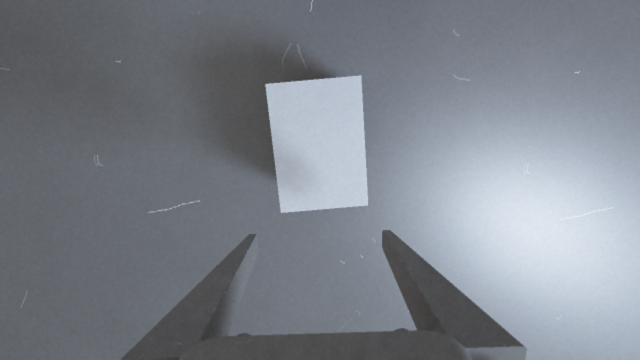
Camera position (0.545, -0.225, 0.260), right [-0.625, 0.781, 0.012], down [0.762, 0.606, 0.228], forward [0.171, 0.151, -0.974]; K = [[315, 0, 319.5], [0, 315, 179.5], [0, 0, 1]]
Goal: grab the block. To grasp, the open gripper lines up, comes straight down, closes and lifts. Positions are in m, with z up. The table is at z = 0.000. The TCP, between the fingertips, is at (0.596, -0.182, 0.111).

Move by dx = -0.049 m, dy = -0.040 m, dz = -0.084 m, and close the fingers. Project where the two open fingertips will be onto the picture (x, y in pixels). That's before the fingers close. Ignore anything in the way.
(273, 111) and (360, 109)

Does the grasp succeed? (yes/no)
yes

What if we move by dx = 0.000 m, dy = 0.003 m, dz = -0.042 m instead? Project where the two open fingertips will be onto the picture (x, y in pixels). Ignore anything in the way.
(273, 217) and (371, 214)

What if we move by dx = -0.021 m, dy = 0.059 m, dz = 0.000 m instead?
(373, 277) and (493, 274)

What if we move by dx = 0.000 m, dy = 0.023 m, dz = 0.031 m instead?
(289, 304) and (438, 300)

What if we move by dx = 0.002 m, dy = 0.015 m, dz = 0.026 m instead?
(272, 291) and (416, 287)
